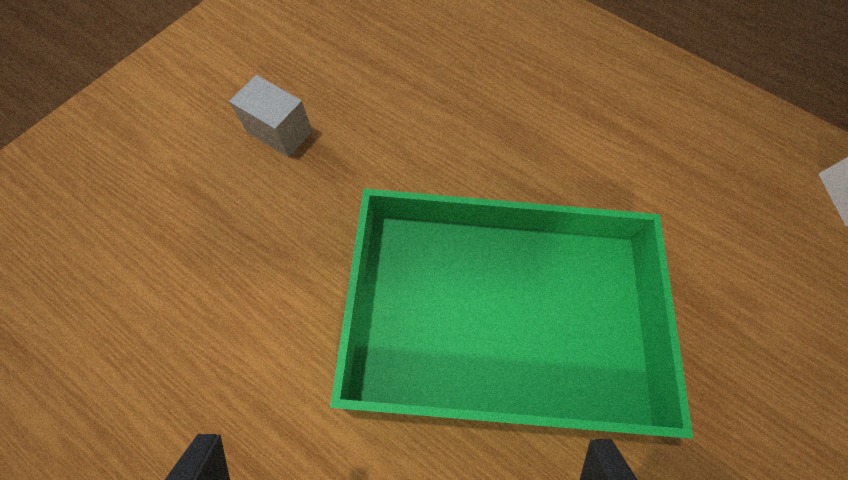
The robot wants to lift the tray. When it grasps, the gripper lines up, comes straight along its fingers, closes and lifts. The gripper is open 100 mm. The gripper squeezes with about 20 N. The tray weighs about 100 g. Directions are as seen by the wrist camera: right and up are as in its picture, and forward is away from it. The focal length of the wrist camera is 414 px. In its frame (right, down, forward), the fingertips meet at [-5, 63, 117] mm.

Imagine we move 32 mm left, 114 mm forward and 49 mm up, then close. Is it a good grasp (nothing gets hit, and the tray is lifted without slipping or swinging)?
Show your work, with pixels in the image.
Open fingertips: [267, 264] and [448, 268]
Their height above the table: 16 mm
Way in: clear.
The fingers overlap it by 30 mm from their tips.
Width at the pads: 5 mm
Once gripped, the pads press on it head-on.
Weight: about 100 g
Center of mass: [503, 309]
The pads can hold that.
Answer: Yes.
